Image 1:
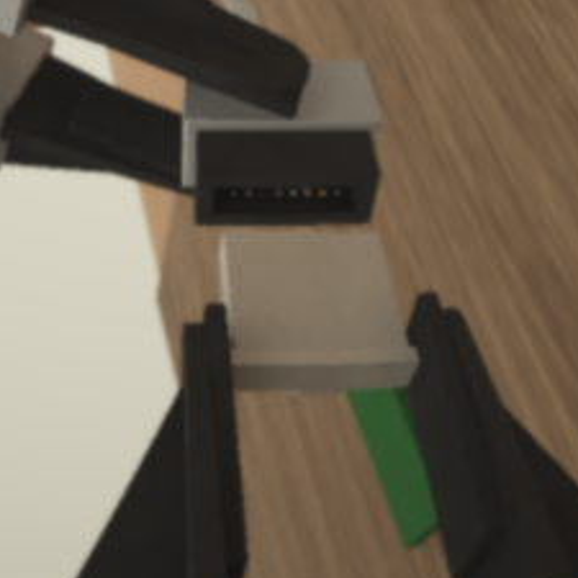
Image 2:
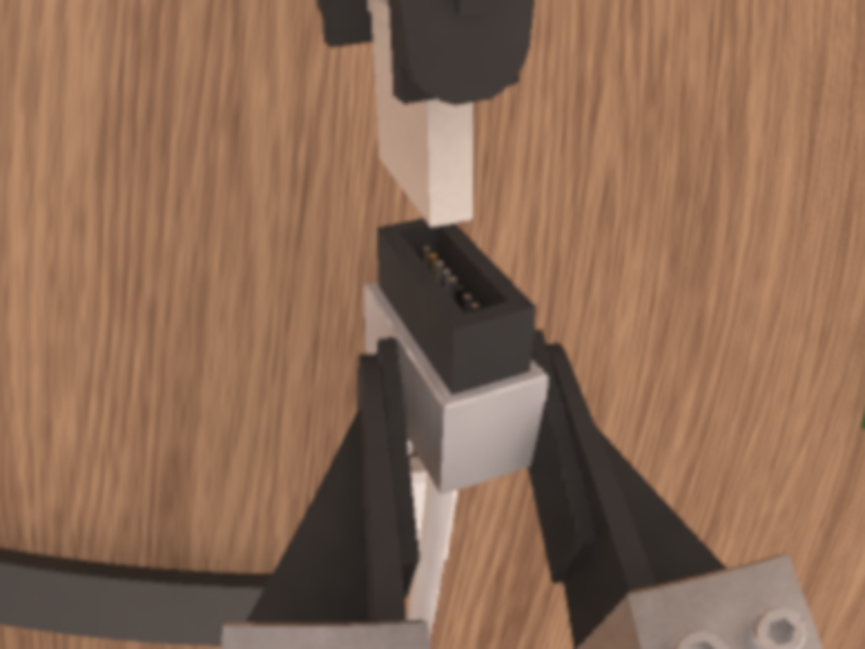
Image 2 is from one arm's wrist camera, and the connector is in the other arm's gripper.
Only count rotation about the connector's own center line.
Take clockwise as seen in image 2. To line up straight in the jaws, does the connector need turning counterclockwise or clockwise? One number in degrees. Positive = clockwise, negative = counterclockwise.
-4
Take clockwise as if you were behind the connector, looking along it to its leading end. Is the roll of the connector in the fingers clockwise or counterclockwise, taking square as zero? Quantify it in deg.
Clockwise, 4 deg
